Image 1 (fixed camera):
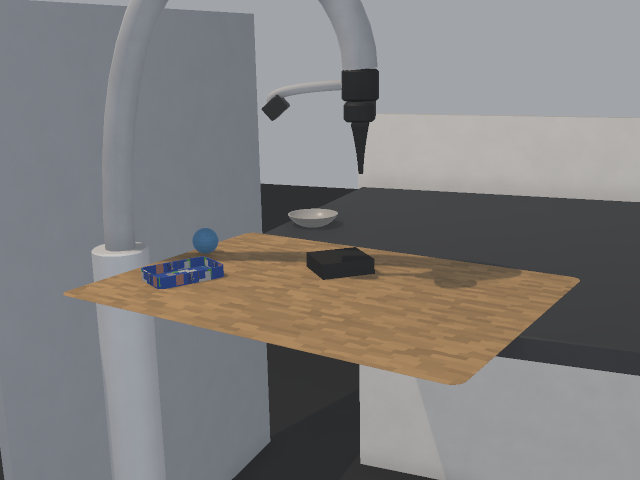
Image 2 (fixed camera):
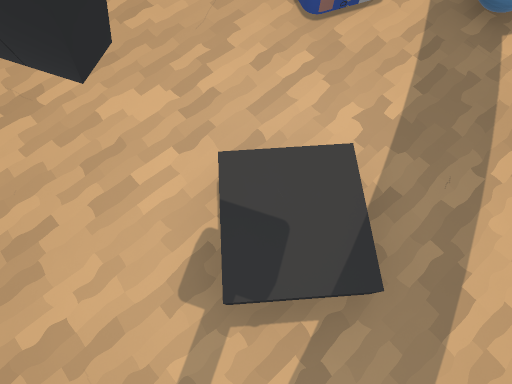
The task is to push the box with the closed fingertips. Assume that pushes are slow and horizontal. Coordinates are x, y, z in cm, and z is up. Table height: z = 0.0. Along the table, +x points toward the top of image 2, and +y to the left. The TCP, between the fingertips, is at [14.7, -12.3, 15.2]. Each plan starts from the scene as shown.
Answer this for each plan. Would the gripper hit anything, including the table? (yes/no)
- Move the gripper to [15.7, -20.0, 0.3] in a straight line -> yes
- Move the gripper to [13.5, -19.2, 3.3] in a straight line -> no
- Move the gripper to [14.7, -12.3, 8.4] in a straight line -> no
